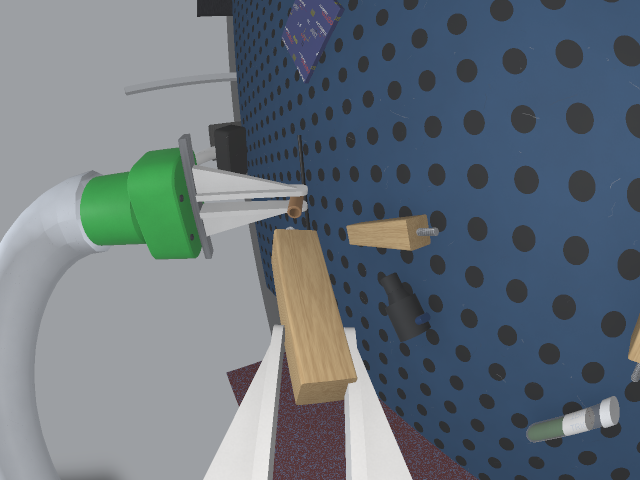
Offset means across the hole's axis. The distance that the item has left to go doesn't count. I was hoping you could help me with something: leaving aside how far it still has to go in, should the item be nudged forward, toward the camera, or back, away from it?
back
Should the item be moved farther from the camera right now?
Yes
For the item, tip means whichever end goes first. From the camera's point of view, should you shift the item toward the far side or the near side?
The far side
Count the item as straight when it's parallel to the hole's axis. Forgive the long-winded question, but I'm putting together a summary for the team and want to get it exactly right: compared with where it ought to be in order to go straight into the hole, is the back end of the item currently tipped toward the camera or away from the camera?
Toward
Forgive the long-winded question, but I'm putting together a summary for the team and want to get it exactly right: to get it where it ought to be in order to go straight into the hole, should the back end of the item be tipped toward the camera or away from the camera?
Away
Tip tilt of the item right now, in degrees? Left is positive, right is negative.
+11°
